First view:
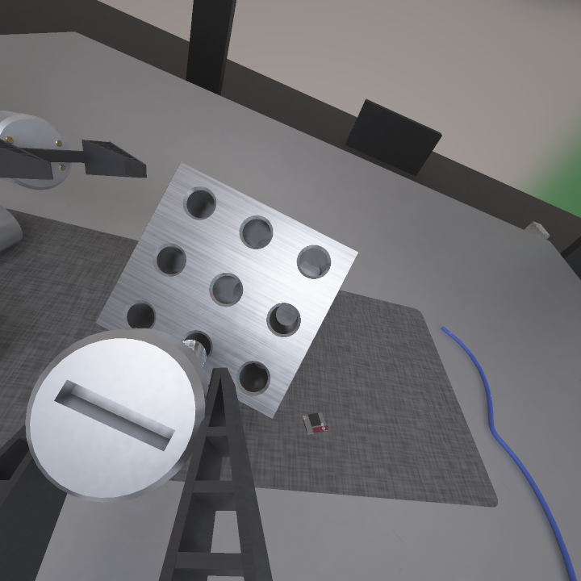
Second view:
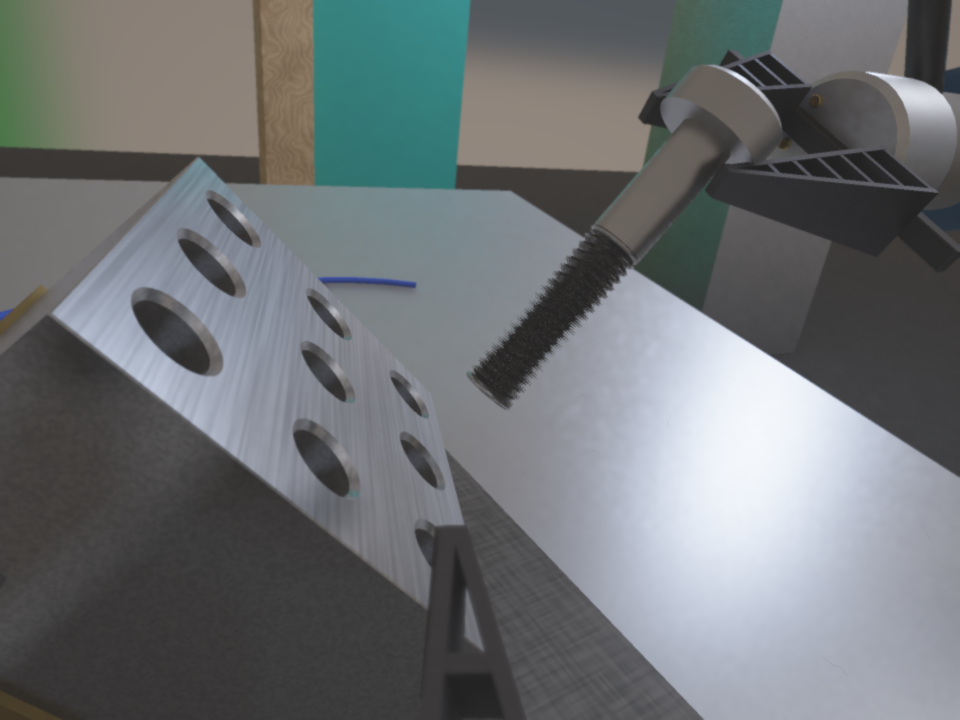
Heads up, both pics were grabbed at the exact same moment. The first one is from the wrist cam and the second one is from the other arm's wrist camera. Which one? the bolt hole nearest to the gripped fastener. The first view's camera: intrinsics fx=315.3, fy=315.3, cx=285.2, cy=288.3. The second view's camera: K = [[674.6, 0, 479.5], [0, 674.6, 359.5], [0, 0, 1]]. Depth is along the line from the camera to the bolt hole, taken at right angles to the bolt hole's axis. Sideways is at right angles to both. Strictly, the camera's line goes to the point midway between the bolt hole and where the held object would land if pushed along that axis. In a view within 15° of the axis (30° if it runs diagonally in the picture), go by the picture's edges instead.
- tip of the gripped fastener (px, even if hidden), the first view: (190,356)
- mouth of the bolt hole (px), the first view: (195,347)
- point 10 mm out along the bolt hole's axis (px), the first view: (191,349)
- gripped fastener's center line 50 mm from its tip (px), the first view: (175,367)
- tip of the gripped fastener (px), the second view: (486,392)
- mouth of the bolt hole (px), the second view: (422,460)
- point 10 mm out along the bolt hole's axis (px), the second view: (445,443)
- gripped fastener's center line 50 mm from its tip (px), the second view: (584,279)
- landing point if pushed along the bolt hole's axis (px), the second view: (416,446)
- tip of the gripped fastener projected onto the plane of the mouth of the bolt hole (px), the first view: (204,348)

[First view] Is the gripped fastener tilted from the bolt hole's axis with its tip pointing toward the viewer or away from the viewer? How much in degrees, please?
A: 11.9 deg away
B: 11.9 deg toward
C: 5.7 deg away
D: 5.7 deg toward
A

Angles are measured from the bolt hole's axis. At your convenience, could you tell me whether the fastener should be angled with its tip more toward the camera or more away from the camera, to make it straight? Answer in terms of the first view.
Toward

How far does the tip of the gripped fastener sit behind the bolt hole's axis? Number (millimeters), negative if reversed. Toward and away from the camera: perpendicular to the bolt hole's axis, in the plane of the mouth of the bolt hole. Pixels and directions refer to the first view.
-5.6
